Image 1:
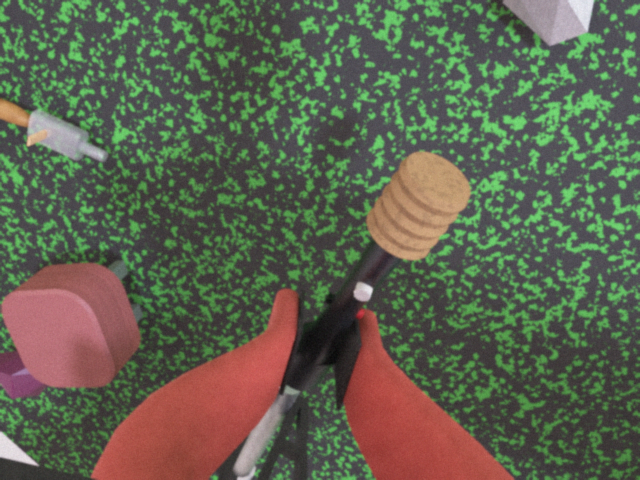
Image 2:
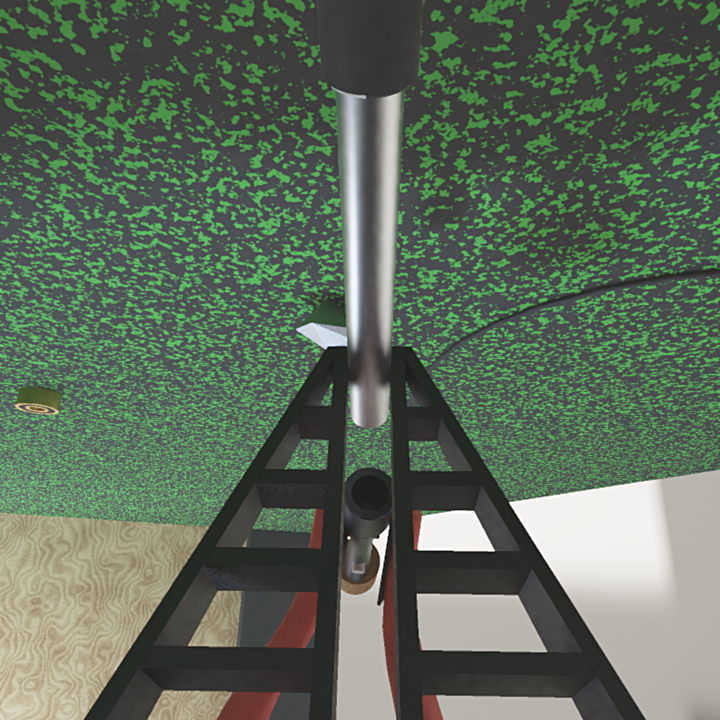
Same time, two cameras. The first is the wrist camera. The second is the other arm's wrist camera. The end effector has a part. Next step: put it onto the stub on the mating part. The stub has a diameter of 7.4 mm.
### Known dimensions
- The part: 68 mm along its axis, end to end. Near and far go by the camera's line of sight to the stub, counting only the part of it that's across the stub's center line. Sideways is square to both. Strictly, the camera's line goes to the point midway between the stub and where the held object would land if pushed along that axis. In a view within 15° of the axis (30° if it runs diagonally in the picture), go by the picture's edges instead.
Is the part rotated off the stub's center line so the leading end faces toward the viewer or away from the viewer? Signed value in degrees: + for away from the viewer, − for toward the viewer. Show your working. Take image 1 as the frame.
If it were straight, the part would be seen about 33° from end-on
It's seen about 36° from end-on
Its rear end leans 36 - 33 = 3° away from the viewer, so its leading end points toward the viewer
Answer: -3

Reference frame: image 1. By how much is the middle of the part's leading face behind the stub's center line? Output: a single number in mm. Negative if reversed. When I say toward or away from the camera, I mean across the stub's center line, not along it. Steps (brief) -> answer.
Image 1: leading end at (298, 370), stub at (290, 382)
Image 2: leading end at (370, 492), stub at (369, 411)
Let g be the gap along the axis, d the offset away from image 1's camera, and s the offset to the right in image 1
s ≈ 0.4 mm
In image 1 it looks 3.6 mm out along the axis: 0.52 g + 0.85 d = 3.6
In image 2 it looks 17.2 mm out along the axis: 0.53 g - 0.84 d + 0.06 s = 17.2
Solving: g = 19.9 mm, d = -7.9 mm
Answer: -7.9

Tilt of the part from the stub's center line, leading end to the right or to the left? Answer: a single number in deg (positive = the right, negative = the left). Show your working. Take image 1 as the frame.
Leading end at (298, 370)
50 mm back along its center line: (391, 242)
If it were straight, that would be at (372, 242)
The difference has a component of 16.7 px to the right
At about 5.29 px/mm, that's 16.7 / 5.29 = 3.2 mm
Its rear end leans asin(3.2 / 50) = 4° that way, so its leading end points to the left
Answer: -4
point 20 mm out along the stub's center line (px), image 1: (311, 346)
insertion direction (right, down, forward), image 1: [-0.30, 0.63, 0.71]
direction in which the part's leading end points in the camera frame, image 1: [-0.38, 0.64, 0.67]
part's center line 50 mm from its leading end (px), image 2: (357, 557)
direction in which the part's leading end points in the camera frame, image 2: [0.06, -0.56, -0.83]
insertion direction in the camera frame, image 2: [-0.01, -0.61, -0.79]
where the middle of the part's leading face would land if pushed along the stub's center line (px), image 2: (370, 447)
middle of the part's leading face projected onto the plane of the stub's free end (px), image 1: (278, 404)

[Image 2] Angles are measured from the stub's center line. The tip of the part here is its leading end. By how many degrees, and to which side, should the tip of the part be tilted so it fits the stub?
4° to the left

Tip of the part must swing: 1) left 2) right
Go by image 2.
1
